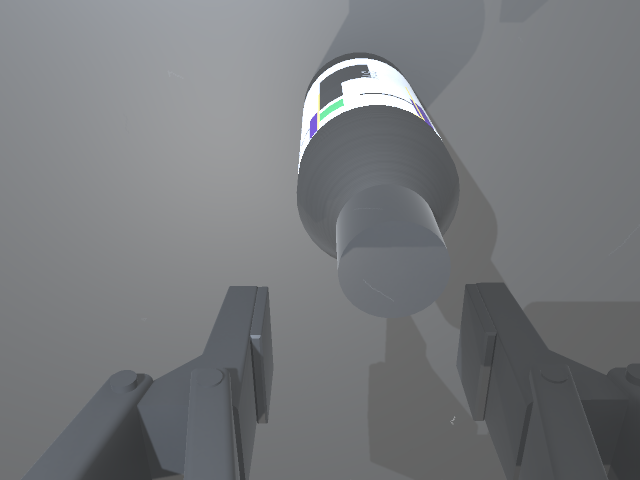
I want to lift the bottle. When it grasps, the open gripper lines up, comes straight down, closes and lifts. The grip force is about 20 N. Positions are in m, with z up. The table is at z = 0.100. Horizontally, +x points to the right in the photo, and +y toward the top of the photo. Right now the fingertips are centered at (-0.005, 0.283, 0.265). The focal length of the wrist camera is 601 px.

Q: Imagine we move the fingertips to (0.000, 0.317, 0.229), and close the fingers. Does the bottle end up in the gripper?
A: No
